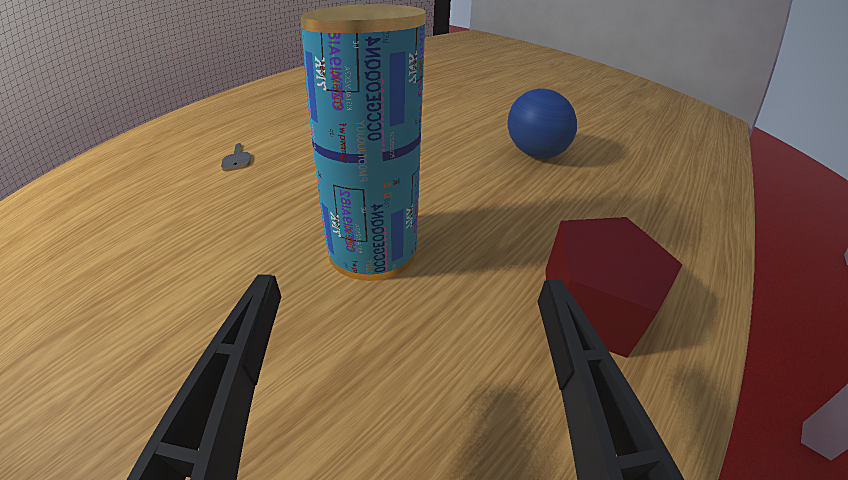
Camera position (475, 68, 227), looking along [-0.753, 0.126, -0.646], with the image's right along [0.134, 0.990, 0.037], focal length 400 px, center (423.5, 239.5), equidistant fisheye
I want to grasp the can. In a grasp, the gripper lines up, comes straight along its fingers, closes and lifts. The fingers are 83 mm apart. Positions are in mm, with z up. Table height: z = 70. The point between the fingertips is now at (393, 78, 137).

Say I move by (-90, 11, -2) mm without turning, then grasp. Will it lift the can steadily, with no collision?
No

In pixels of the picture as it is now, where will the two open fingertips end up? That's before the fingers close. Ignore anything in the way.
(328, 154) and (495, 158)

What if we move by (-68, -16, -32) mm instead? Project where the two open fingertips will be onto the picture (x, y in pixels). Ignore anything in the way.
(279, 232) and (447, 235)

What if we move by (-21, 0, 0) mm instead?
(286, 243) and (521, 248)

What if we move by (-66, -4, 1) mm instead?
(291, 174) and (480, 177)

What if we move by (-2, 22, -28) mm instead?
(353, 331) and (571, 331)
